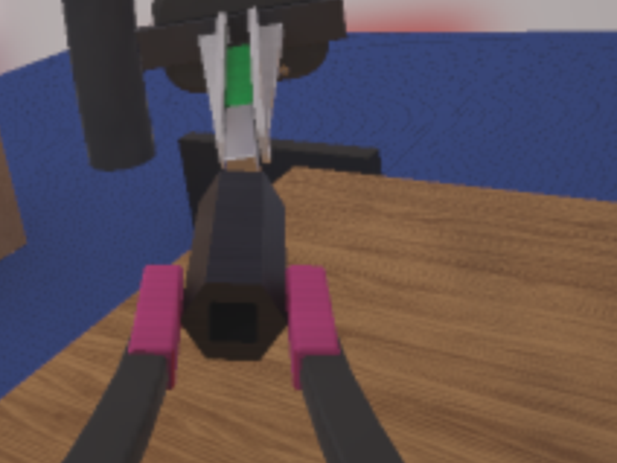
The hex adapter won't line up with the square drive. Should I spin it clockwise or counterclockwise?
Spin it 10° counterclockwise.
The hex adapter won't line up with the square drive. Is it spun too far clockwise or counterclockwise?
It's spun 10° too far clockwise.
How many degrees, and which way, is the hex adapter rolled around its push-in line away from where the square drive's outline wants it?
10° clockwise.
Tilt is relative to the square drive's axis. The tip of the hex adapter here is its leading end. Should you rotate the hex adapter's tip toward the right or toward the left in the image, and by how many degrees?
Toward the left, 2°
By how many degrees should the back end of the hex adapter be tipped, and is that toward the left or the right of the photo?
2°, toward the right.
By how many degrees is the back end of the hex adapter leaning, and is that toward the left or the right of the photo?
2°, toward the left.
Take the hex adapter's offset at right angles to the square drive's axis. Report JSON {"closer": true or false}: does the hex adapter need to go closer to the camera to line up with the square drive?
{"closer": false}
